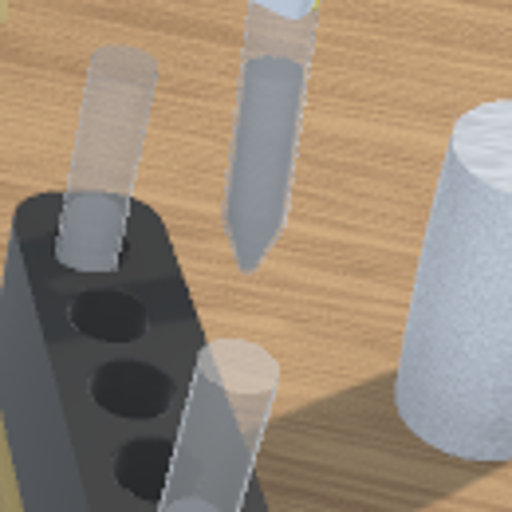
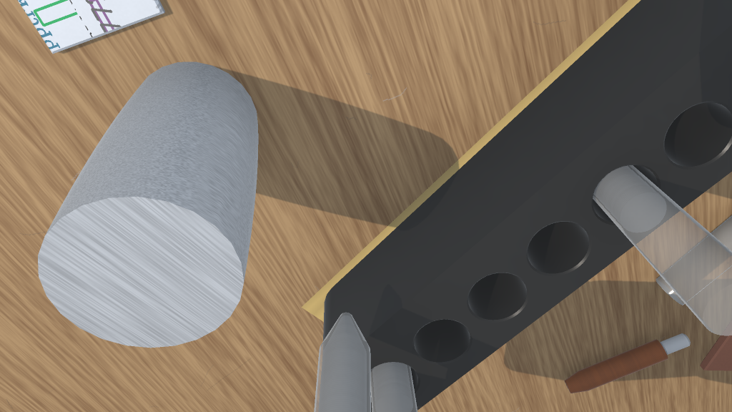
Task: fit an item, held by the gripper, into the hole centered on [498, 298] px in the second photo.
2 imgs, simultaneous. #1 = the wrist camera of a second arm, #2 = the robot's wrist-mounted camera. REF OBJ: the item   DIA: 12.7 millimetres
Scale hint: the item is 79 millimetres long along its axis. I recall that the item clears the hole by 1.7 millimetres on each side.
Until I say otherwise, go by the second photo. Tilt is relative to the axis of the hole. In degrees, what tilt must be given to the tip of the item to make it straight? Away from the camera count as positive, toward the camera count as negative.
+7.2°

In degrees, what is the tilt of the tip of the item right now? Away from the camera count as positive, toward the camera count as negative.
-7.2°

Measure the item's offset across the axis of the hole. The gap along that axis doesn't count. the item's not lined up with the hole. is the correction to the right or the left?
to the right

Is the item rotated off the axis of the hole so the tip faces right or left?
right

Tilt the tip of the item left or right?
Left
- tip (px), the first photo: (246,270)
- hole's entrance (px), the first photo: (132,387)
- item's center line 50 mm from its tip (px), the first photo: (279,38)
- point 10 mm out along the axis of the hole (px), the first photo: (141,346)
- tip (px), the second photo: (346,316)
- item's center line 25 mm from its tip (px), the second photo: (343,399)
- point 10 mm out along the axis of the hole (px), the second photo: (508,322)
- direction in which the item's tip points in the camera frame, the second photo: [0.00, -0.60, 0.80]
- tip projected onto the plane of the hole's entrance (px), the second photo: (346,307)
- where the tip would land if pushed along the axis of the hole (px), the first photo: (242,285)

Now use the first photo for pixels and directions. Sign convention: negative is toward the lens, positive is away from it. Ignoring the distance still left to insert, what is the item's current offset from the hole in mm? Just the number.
38
